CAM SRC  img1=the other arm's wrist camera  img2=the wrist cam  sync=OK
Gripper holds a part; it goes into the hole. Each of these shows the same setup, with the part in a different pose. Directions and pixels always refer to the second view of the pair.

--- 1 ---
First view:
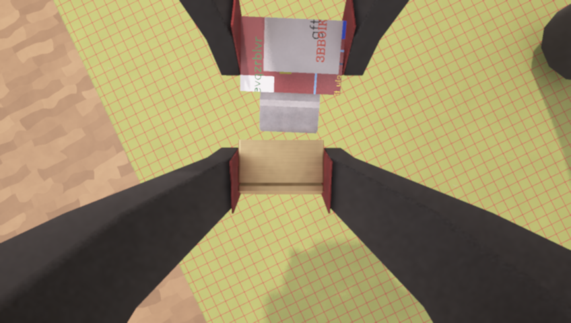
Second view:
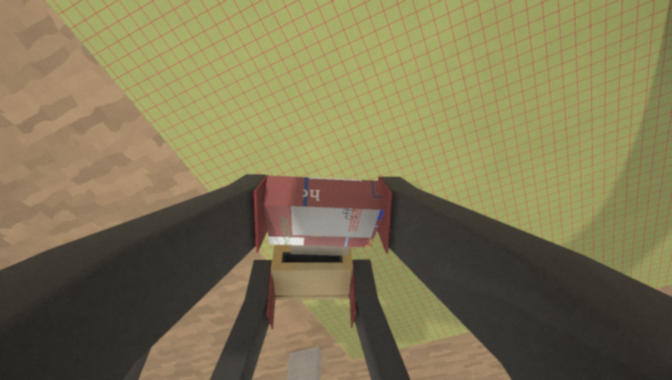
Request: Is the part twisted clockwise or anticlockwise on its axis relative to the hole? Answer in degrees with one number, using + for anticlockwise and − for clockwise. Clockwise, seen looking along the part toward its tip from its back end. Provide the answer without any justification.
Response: -1

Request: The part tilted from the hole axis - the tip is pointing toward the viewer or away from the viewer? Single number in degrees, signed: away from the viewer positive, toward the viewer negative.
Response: 16

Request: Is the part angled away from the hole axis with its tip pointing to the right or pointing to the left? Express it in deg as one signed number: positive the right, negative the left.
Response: -2

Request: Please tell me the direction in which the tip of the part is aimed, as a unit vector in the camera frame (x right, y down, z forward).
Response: [-0.08, 0.59, 0.81]

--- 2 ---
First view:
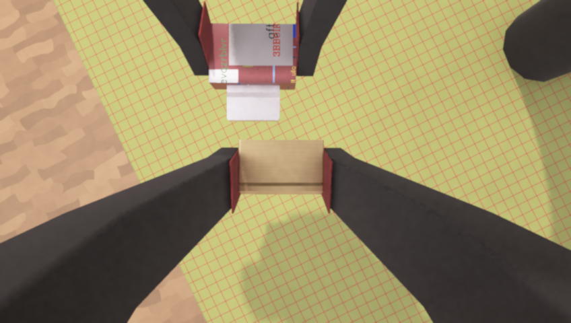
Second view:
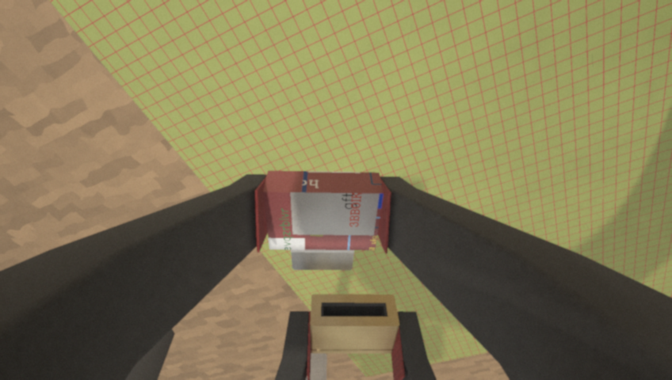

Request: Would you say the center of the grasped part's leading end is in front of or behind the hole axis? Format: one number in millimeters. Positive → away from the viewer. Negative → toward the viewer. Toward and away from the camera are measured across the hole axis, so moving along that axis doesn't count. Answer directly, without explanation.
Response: 13

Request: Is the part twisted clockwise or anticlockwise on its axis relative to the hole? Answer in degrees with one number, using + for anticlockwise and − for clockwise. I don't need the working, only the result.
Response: 0

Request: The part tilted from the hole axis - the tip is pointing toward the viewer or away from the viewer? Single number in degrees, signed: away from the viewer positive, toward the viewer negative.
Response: 0

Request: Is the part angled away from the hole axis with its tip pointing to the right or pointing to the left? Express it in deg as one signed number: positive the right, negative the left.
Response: 0

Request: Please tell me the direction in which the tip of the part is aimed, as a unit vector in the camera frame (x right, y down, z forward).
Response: [-0.03, 0.79, 0.61]

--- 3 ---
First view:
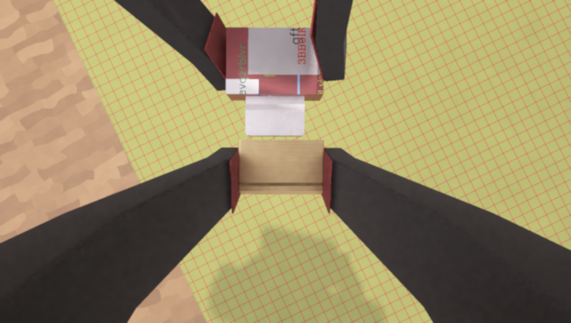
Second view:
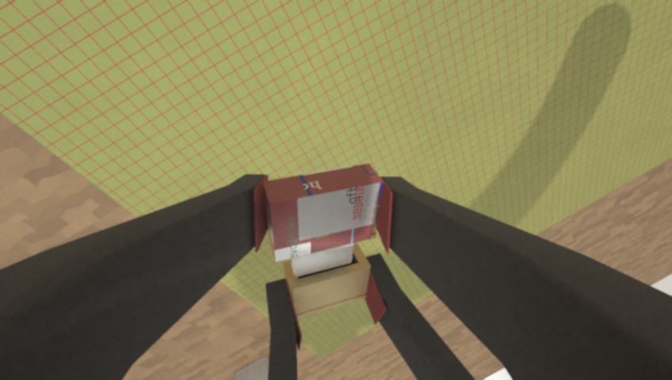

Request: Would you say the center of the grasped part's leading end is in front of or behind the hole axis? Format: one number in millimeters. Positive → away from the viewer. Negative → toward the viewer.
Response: -3

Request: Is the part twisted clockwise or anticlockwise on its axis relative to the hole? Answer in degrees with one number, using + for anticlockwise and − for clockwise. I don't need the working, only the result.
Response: -1

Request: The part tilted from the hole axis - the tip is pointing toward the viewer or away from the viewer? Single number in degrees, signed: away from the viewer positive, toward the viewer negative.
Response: 0

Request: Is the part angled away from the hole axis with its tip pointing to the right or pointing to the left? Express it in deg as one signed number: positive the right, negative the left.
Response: 0

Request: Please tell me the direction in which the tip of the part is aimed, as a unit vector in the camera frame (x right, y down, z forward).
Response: [-0.03, 0.79, 0.61]

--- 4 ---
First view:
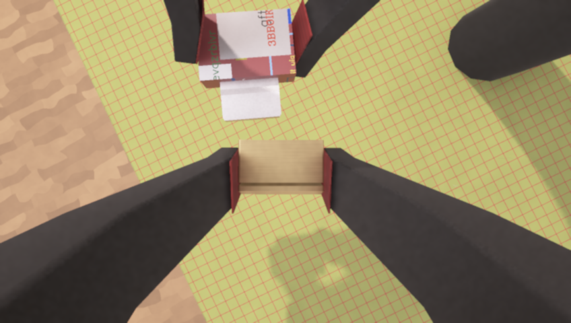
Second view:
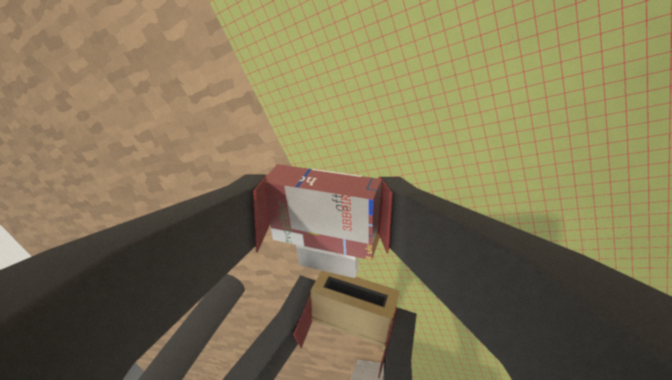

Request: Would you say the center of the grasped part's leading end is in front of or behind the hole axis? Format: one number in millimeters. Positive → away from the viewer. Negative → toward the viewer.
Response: 3

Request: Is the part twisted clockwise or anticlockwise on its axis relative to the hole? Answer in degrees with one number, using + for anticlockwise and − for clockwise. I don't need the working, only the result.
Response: 2

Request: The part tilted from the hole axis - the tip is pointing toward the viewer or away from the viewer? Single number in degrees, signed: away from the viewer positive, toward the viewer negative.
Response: -2

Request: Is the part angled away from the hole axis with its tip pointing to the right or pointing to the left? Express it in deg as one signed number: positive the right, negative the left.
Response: 5

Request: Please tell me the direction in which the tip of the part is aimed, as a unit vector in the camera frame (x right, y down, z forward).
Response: [0.05, 0.81, 0.58]

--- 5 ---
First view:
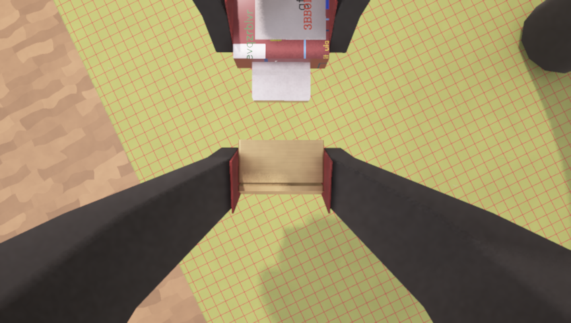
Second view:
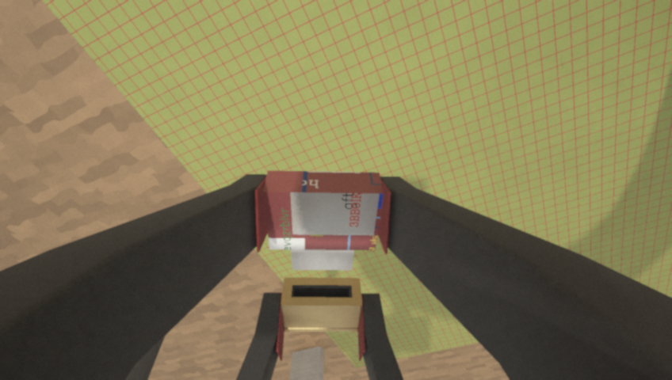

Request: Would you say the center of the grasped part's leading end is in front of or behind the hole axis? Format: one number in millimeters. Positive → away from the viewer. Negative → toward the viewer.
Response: 0

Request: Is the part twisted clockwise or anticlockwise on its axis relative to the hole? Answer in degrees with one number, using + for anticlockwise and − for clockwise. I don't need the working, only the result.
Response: 0

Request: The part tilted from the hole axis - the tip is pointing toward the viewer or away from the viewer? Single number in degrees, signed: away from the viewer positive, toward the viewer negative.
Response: 0

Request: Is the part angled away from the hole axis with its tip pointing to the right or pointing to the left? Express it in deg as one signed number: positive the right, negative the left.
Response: 0

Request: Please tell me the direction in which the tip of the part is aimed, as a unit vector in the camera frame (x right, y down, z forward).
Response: [-0.03, 0.79, 0.61]

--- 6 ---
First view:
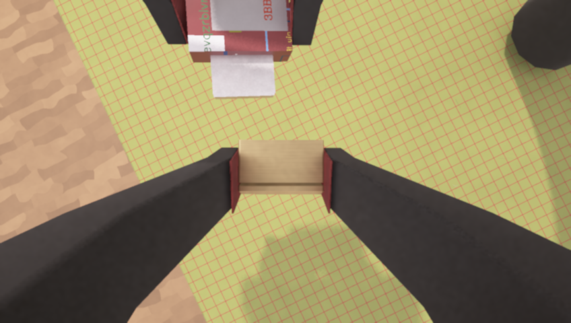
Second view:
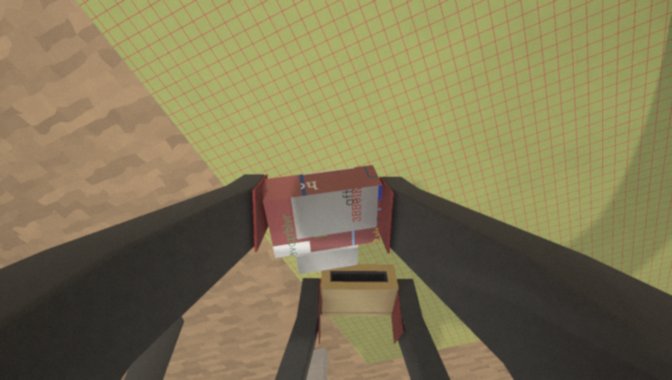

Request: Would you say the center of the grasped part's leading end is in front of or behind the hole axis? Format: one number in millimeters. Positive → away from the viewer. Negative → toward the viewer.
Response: -10

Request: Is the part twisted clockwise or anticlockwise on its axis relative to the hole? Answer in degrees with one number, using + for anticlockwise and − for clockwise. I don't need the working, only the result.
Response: 9

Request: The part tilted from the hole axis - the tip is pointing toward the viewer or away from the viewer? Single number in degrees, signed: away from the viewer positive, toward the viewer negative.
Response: 1

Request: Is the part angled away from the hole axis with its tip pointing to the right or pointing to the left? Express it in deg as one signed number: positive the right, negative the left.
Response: 4

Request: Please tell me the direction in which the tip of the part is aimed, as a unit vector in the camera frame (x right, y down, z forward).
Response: [0.04, 0.78, 0.62]
